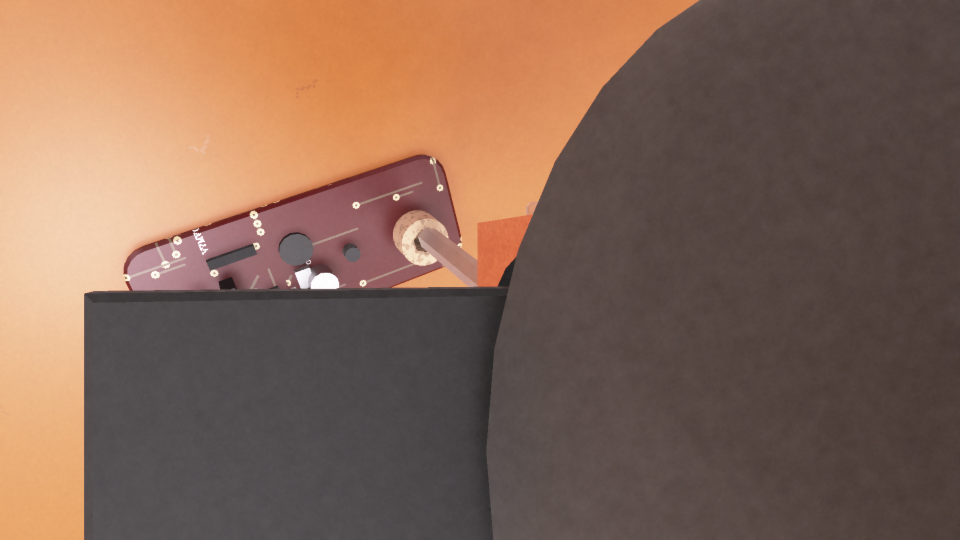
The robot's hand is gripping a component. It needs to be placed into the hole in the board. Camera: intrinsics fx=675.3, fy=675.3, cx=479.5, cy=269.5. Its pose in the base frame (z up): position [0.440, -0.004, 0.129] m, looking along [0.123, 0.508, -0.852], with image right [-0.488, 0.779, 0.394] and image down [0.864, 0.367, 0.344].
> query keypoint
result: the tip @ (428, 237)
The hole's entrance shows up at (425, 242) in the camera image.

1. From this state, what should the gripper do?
Shift the component 1.9 mm toward the bottom of the picture. Then guide it straight in.

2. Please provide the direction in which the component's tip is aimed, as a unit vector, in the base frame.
[0.03, 0.01, -1.00]

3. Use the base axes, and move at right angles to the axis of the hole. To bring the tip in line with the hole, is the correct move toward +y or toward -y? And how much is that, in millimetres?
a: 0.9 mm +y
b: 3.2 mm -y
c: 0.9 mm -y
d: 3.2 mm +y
a

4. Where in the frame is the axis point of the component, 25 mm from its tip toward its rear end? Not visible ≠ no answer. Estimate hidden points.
(468, 269)

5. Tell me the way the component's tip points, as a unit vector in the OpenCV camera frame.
[-0.40, -0.31, 0.86]

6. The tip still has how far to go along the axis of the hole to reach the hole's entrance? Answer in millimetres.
1.8 mm

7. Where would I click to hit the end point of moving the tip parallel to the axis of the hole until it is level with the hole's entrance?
(425, 235)

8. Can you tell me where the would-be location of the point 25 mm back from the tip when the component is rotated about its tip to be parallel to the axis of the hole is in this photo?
(467, 273)

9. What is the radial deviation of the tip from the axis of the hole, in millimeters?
1.9 mm
